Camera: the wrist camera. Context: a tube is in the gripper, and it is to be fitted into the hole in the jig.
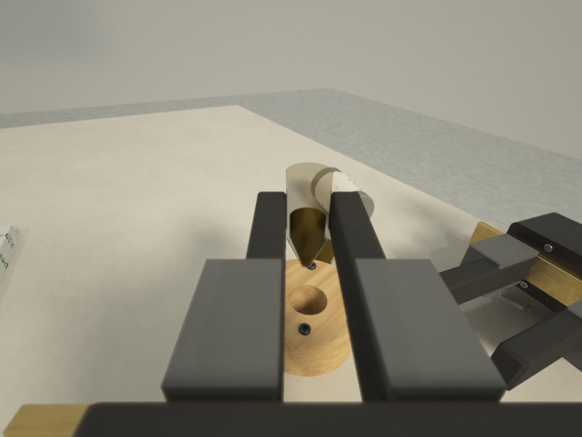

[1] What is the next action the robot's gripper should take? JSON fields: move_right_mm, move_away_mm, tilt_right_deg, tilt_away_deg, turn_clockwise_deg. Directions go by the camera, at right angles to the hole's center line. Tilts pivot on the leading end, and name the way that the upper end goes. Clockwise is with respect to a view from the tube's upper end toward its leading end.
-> {"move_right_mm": 3.8, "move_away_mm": 5.9, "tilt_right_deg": 4, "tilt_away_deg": -1, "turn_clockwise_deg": 0}
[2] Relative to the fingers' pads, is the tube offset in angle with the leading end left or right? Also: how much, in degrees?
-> 0°
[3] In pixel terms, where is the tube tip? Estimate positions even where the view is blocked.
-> [305, 265]
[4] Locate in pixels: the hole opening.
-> [308, 299]
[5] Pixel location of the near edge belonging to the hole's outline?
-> [306, 314]
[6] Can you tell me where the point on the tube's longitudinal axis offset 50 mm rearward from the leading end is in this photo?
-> [309, 180]
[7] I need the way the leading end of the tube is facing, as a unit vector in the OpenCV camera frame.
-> [0.00, 0.85, 0.52]
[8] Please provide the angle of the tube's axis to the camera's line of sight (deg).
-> 50°
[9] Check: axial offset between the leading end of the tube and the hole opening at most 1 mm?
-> no
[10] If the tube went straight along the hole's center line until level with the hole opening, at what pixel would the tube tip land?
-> [300, 305]
